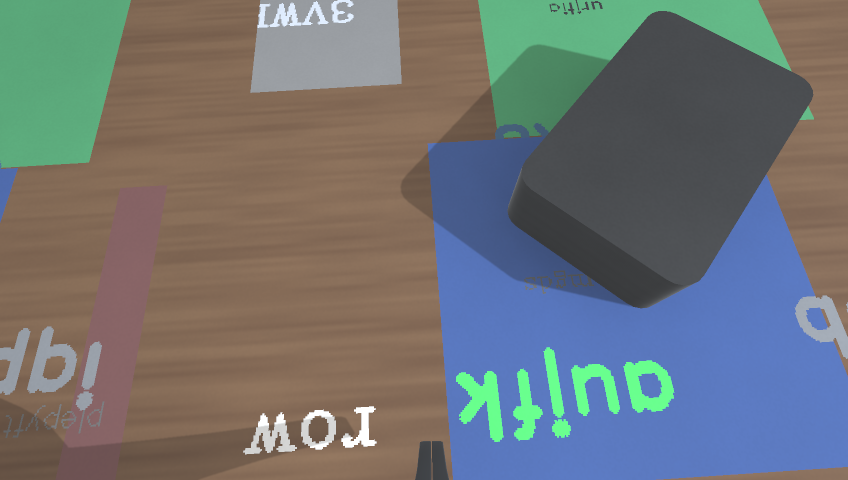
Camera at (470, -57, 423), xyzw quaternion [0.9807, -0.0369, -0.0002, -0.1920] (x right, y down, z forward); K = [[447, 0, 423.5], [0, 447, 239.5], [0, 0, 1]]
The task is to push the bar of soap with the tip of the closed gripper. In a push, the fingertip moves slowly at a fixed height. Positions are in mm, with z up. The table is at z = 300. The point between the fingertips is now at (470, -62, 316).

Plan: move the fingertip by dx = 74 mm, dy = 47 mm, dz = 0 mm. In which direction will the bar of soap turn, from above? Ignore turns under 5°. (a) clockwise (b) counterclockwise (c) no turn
b

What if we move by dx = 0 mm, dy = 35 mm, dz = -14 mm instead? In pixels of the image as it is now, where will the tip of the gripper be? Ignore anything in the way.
(421, 306)

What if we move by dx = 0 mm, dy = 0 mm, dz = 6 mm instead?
(431, 450)

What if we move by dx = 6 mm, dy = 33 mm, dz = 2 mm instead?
(444, 296)
